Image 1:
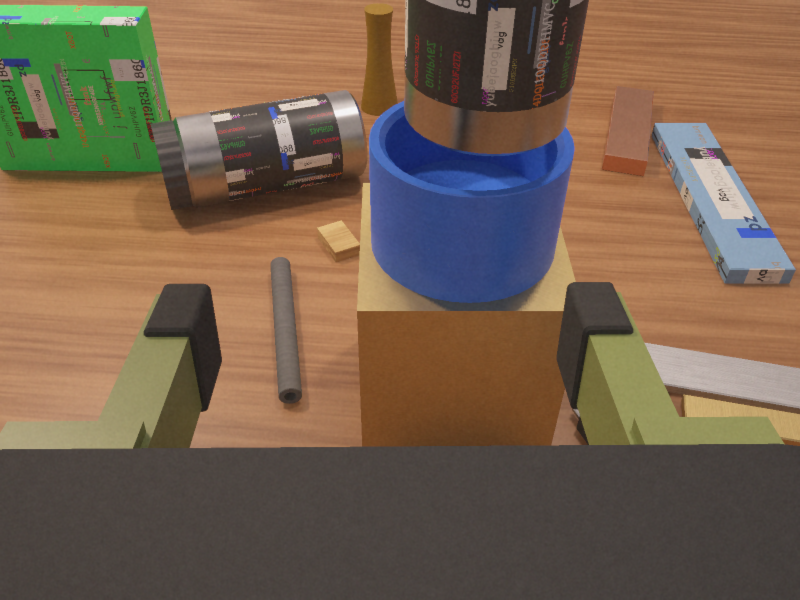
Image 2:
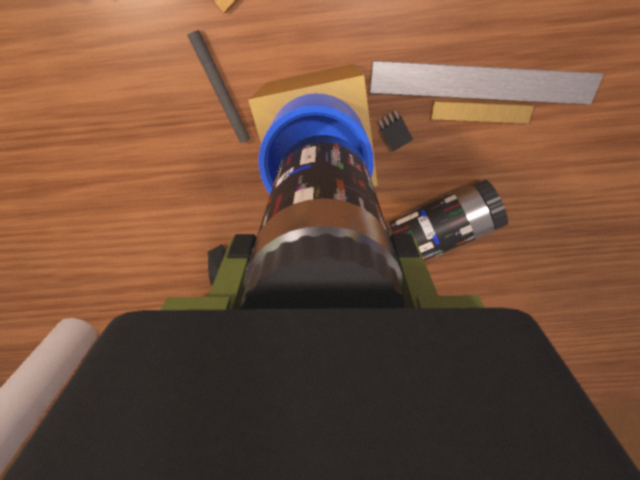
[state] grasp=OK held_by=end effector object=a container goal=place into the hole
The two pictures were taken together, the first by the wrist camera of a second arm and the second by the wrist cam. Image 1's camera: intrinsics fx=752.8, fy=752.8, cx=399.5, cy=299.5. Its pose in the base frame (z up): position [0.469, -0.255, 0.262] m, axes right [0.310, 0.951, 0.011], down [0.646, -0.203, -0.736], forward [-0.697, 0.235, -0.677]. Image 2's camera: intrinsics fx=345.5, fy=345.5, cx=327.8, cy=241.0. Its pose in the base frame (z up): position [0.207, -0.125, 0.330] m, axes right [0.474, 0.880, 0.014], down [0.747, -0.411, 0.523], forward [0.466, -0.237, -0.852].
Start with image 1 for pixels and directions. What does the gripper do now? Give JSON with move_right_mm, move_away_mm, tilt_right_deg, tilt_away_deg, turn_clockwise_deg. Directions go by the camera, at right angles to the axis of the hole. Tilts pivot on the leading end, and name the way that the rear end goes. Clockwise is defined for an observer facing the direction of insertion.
{"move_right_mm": -3.8, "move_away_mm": 4.3, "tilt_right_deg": 0, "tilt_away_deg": 0, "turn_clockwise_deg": 0}
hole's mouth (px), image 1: x=471, y=137
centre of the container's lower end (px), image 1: x=484, y=116
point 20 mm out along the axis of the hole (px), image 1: x=476, y=82
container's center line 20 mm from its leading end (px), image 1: x=490, y=56
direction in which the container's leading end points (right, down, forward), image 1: [-0.01, 0.74, 0.68]
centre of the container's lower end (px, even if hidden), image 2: x=323, y=179
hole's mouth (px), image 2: x=316, y=166
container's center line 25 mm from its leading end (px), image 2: x=323, y=197
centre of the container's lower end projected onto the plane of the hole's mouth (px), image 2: x=323, y=173
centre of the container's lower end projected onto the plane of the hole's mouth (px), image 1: x=482, y=145
